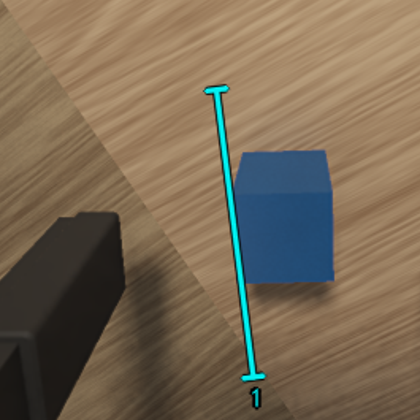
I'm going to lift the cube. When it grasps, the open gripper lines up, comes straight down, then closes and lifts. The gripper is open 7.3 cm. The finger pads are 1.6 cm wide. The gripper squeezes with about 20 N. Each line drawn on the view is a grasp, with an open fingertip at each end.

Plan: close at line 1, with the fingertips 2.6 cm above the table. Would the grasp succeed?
No.
